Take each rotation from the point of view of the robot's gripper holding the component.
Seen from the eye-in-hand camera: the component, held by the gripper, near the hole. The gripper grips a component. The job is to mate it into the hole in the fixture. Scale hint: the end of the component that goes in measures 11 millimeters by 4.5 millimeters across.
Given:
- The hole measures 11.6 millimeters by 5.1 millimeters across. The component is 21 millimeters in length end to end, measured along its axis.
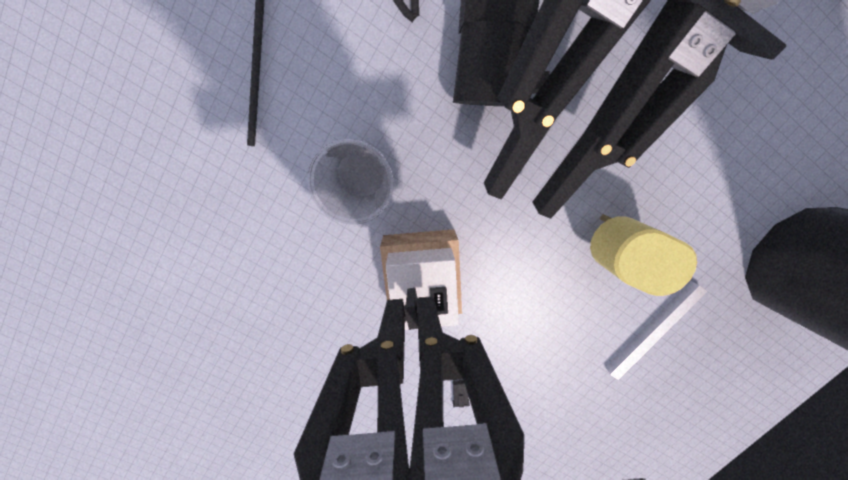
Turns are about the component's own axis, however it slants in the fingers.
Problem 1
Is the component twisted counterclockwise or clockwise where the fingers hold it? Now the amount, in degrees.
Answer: counterclockwise, 6°
